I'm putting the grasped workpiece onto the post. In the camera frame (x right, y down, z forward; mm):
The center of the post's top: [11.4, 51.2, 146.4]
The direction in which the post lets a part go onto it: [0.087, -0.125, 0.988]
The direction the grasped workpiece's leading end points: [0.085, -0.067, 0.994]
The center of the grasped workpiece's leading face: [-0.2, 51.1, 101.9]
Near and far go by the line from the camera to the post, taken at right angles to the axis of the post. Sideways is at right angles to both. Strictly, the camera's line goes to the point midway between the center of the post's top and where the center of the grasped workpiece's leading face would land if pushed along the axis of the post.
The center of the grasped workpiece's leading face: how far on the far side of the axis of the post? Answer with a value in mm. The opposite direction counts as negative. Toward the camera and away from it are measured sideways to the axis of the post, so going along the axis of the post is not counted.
-5.1
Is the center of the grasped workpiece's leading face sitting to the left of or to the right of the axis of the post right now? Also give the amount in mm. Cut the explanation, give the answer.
8.1 mm left
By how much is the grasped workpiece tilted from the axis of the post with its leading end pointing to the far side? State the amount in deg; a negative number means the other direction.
3
